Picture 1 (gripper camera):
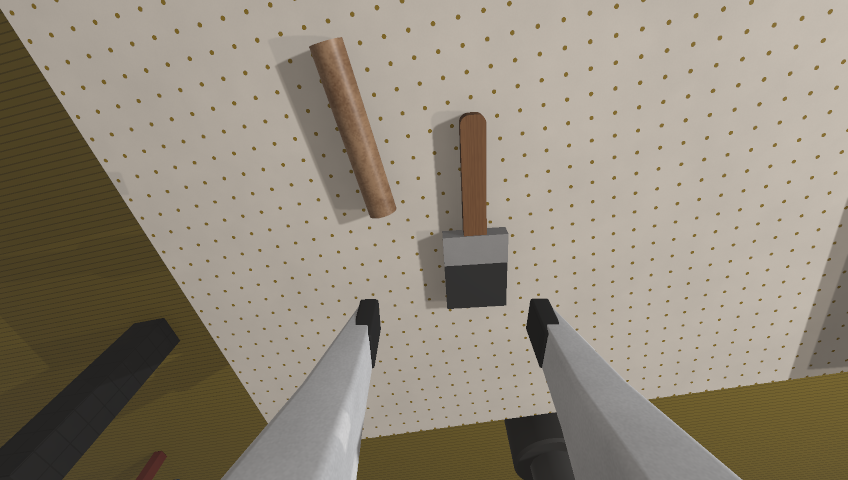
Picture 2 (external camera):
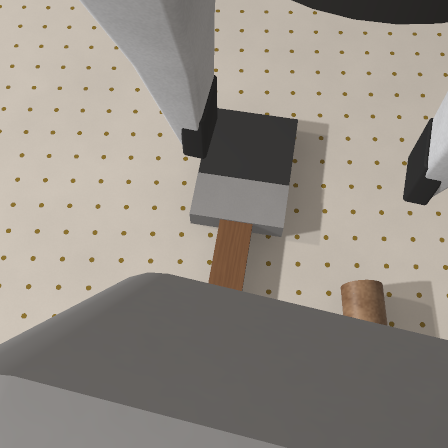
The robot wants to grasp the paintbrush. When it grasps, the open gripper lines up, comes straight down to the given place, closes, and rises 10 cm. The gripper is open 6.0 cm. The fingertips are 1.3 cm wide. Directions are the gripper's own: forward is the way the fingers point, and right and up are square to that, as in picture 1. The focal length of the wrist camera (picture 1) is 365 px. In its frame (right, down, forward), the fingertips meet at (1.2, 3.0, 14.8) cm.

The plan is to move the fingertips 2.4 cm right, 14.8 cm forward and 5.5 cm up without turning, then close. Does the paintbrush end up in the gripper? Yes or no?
Yes

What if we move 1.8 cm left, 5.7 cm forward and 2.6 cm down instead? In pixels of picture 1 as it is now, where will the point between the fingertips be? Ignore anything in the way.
(415, 287)

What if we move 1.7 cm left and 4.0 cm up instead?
(408, 225)
